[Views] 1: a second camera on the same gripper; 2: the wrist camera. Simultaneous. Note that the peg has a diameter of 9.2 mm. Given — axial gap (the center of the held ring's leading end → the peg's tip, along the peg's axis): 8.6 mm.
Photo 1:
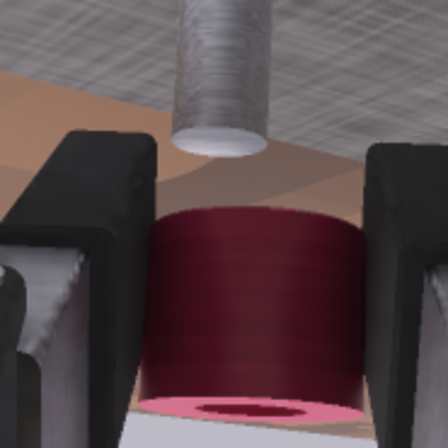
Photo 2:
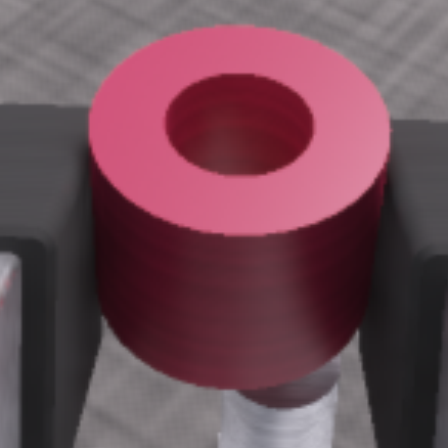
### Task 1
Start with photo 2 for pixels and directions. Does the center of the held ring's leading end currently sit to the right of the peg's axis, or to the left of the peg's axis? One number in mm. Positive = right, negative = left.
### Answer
-4.1
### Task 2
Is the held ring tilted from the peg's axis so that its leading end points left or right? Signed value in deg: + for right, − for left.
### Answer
0
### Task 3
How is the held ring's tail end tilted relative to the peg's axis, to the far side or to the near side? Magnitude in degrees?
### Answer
0°
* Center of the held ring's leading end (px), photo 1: [258, 232]
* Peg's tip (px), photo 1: [219, 142]
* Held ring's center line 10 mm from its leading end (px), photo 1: [253, 339]
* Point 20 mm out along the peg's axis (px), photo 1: [208, 352]
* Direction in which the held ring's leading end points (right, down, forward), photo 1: [0.04, -0.95, 0.30]
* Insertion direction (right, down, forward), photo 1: [0.04, -0.95, 0.30]
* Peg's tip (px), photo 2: [281, 360]
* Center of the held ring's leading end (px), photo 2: [232, 282]
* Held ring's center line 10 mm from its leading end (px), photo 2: [236, 188]
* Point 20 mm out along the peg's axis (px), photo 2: [296, 181]
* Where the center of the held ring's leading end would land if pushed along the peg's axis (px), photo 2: [229, 353]
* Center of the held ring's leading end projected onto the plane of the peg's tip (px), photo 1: [261, 145]
